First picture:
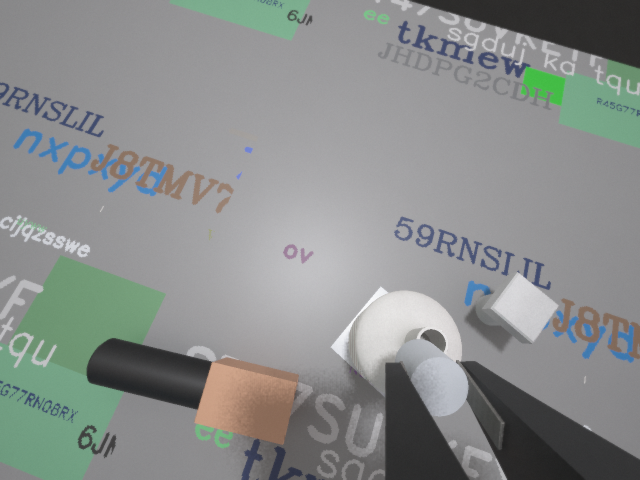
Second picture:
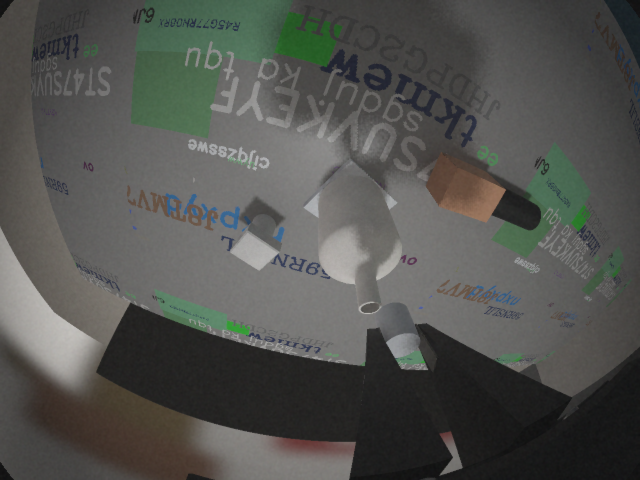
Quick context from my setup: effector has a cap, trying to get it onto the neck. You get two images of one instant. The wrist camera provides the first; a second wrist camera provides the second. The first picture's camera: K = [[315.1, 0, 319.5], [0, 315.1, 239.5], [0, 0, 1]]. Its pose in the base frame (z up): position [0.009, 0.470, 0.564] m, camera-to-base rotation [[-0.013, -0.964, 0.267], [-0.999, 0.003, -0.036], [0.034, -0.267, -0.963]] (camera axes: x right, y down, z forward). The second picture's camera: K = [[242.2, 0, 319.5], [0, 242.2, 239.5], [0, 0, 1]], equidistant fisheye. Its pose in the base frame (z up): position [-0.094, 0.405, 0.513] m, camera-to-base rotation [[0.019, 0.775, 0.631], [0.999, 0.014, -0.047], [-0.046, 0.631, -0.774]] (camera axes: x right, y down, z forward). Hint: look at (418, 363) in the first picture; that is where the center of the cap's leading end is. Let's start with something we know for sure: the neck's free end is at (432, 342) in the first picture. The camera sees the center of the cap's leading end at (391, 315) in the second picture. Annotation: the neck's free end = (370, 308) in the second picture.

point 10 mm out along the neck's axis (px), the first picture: (442, 342)
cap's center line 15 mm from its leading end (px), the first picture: (434, 381)
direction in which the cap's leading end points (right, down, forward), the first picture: [0.01, 0.05, 1.00]
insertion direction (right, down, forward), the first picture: [0.02, 0.31, 0.95]
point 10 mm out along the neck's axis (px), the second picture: (373, 326)
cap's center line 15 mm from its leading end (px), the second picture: (399, 339)
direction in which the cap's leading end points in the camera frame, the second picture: [0.00, -0.44, 0.90]
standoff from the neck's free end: 8.2 mm
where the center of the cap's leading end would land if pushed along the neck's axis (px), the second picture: (388, 300)
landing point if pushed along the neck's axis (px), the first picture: (412, 361)
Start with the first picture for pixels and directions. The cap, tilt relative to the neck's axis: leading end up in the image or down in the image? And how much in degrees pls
up, 16°
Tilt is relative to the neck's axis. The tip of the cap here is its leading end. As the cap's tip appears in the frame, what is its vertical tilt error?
Tip tilted up
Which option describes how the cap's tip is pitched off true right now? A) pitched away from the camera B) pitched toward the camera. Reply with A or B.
B
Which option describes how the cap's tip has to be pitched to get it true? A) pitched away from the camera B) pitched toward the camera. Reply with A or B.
A
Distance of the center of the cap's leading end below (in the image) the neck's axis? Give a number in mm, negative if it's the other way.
7.0
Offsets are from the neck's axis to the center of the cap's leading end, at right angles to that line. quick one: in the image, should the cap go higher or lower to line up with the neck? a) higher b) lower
a
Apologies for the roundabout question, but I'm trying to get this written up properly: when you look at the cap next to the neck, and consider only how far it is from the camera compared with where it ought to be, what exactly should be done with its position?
Move it farther from the camera
